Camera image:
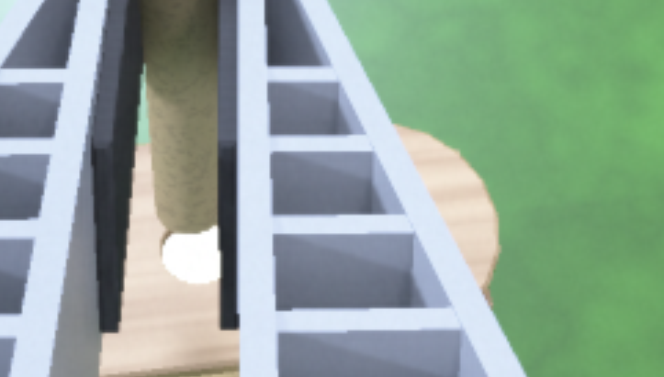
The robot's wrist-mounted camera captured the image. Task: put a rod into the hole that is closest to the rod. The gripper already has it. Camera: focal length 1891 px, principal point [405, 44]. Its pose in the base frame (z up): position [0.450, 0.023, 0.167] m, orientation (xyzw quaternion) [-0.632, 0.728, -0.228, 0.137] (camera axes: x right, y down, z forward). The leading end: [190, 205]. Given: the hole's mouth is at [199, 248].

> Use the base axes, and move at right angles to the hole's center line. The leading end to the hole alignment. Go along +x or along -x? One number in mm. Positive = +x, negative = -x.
2.7
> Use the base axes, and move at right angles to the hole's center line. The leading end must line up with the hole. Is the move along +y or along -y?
-y
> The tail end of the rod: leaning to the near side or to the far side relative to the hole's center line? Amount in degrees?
0°
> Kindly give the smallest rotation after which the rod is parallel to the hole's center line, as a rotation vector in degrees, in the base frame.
[0, 0, 0]
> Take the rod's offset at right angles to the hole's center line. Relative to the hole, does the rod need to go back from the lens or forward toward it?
Back from the lens, 2.8 mm.
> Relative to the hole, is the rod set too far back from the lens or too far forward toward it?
Too far forward toward the lens, 2.8 mm.
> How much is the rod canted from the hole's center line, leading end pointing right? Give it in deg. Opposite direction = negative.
0
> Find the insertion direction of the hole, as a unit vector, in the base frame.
[-0.09, 0.00, -1.00]
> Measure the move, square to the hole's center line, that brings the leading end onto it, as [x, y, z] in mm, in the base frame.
[2.7, -0.9, -0.2]
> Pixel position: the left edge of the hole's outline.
[161, 249]
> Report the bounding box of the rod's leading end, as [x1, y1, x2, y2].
[155, 175, 225, 235]
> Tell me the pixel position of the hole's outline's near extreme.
[200, 281]
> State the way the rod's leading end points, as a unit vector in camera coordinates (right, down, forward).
[-0.07, 0.58, 0.81]
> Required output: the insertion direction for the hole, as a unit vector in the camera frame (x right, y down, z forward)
[-0.08, 0.58, 0.81]
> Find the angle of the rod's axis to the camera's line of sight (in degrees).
30°
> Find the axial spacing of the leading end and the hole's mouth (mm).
12.5 mm
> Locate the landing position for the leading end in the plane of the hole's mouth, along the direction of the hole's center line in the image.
[192, 275]
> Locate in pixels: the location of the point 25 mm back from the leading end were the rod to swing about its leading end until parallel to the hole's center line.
[184, 35]
